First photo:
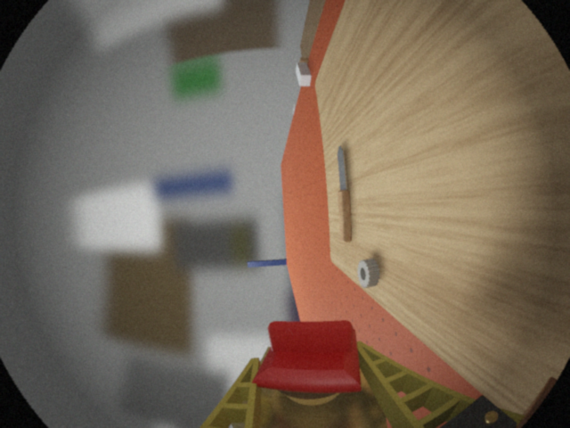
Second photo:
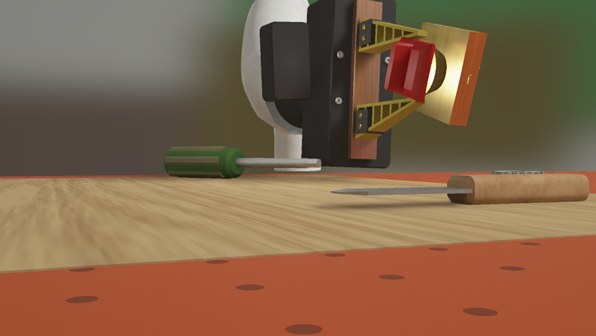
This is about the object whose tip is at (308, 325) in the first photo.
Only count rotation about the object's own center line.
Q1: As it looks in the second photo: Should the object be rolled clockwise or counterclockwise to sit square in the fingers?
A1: Counterclockwise

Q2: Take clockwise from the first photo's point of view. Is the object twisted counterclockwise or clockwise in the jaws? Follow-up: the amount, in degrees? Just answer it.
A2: 17° clockwise

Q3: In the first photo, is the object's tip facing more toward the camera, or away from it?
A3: Toward

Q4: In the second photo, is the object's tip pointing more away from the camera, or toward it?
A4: Toward
